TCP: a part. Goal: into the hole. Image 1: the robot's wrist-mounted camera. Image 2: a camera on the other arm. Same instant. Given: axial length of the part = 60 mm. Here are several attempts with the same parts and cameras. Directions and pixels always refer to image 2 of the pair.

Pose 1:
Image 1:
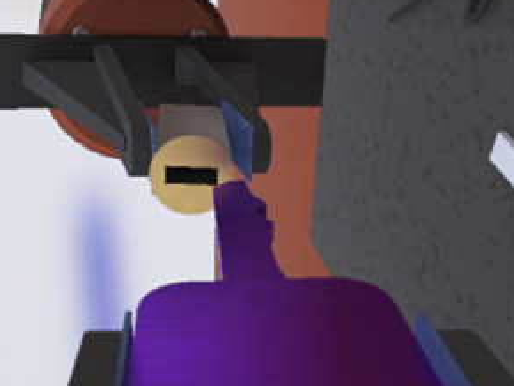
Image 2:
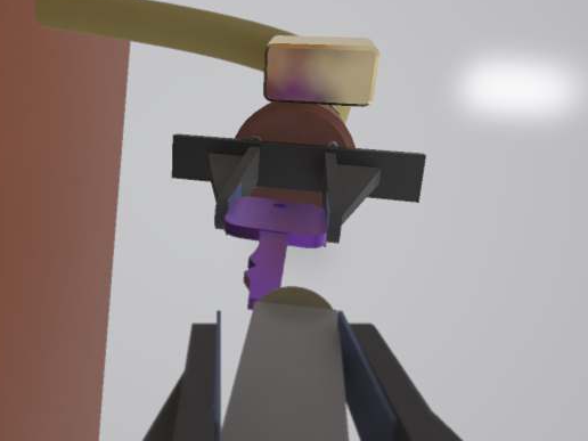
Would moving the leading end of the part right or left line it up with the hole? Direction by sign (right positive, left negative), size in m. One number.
0.007

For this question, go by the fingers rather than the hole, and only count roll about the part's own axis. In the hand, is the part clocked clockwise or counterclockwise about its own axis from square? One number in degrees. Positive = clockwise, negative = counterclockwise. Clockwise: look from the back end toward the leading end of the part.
-2

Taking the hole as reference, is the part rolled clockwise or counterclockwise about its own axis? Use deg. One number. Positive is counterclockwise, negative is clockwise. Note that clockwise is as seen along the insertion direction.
4

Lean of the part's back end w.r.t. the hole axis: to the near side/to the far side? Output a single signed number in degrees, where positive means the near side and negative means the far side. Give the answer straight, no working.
0
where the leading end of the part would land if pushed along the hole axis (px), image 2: (250, 319)

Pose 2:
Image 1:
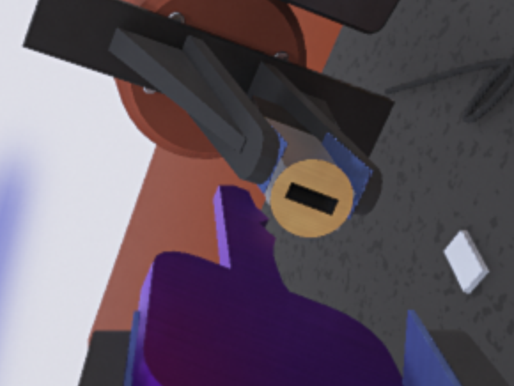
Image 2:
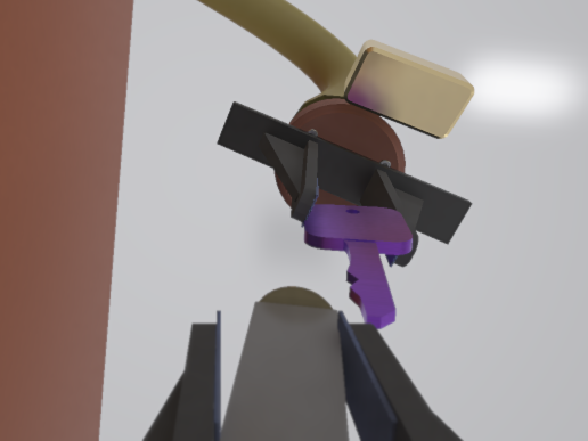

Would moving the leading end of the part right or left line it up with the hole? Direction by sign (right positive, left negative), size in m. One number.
-0.013

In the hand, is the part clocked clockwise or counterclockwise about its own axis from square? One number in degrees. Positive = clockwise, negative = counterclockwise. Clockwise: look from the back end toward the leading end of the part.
22

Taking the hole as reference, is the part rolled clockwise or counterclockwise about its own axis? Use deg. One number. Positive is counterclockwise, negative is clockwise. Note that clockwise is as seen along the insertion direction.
-1

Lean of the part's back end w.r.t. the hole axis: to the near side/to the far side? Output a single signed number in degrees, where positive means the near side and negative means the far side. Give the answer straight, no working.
1
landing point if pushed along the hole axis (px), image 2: (378, 345)
